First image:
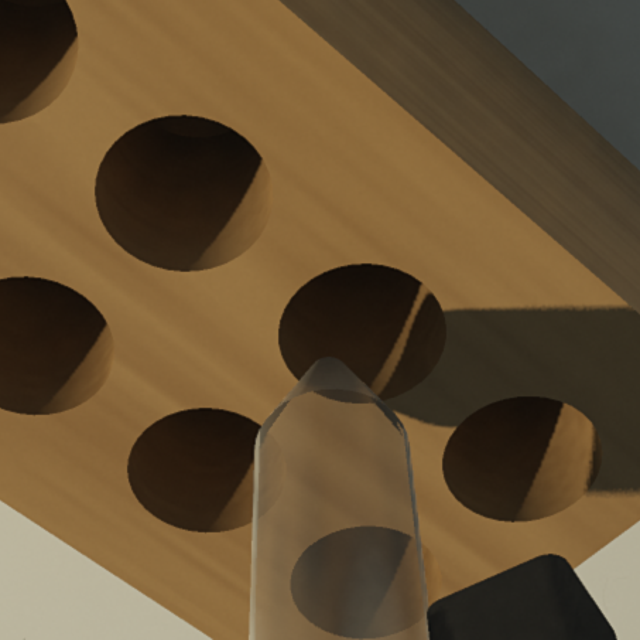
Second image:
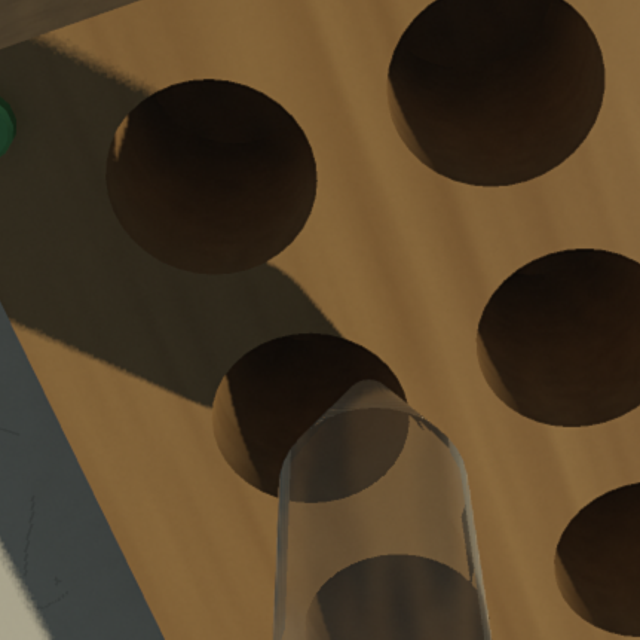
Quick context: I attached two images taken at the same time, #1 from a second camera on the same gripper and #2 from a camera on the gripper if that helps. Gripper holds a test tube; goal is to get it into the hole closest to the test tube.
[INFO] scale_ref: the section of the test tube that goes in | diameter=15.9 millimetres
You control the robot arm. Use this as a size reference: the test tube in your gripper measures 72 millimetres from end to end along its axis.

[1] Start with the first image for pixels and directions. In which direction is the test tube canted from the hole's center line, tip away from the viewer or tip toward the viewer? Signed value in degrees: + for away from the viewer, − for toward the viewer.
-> 1

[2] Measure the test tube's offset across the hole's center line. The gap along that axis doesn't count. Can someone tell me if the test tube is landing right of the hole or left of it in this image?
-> It's landing left of it.

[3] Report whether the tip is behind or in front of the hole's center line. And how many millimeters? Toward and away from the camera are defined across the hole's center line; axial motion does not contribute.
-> behind, 4 mm
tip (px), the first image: [328, 371]
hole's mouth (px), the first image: [362, 335]
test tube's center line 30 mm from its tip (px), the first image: [336, 557]
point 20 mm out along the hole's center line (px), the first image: [373, 450]
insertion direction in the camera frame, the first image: [0.00, -0.50, 0.86]
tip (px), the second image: [368, 398]
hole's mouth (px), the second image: [310, 420]
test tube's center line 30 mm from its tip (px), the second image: [379, 610]
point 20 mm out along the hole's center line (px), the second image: [307, 550]
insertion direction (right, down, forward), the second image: [0.02, -0.41, 0.91]
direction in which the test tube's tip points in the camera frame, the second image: [0.01, -0.42, 0.91]
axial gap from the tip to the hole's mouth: 0 mm
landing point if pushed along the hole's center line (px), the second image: [368, 397]
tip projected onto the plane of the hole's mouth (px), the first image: [328, 370]

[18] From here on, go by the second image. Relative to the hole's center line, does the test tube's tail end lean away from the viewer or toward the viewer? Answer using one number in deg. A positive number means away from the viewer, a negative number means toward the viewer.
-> 1
